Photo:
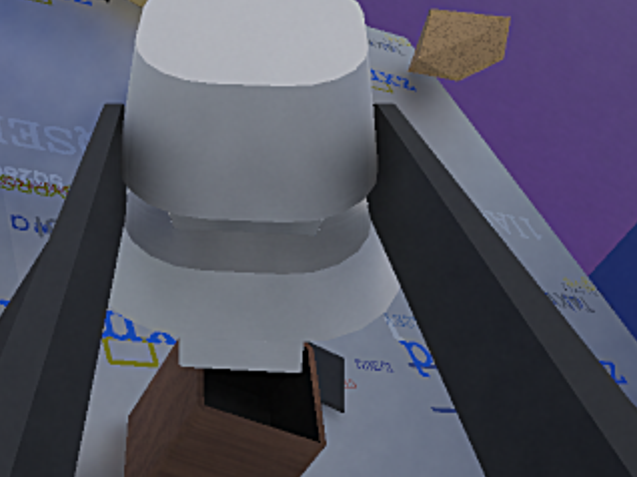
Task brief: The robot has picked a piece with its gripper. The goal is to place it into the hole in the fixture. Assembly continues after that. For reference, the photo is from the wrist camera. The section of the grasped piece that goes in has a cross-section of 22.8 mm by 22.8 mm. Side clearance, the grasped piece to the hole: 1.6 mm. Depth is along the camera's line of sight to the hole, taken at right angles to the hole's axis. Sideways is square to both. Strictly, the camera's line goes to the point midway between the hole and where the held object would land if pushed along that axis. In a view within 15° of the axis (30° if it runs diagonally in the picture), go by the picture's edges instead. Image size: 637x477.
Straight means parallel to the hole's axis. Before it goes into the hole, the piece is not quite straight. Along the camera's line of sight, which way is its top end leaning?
Toward the camera
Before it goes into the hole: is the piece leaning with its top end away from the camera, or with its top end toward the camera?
toward
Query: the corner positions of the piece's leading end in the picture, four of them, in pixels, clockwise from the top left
[191, 286], [296, 291], [297, 372], [182, 366]
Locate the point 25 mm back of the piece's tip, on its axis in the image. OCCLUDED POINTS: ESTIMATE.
[245, 230]
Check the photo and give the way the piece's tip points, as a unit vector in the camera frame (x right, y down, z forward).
[0.00, 0.83, 0.55]
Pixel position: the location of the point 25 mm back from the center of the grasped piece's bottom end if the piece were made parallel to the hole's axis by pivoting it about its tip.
[303, 238]
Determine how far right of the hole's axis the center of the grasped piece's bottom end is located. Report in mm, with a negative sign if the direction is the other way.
-8.2
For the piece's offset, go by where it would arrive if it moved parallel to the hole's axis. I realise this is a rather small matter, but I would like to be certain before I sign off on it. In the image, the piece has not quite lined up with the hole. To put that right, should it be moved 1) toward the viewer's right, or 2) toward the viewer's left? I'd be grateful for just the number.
1
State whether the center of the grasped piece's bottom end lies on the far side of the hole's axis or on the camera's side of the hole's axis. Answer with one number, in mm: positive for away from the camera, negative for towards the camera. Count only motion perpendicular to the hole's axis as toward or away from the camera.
-7.9
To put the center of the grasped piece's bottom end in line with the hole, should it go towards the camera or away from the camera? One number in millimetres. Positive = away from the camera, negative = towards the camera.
7.9
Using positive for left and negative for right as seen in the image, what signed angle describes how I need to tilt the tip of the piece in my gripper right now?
22°
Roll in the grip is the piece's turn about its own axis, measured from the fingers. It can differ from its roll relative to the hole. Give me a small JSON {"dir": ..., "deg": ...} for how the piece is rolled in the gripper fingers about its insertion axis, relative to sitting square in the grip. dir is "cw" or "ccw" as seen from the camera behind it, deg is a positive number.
{"dir": "cw", "deg": 4}
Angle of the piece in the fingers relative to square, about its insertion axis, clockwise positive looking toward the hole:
+4°
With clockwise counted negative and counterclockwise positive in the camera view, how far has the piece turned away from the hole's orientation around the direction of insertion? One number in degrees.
-4°
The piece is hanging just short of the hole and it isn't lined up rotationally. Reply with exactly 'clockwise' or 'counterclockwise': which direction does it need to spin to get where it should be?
counterclockwise
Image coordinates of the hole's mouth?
[259, 374]
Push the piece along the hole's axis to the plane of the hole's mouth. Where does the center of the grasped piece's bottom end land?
[212, 370]
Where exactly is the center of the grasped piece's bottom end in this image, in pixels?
[242, 327]
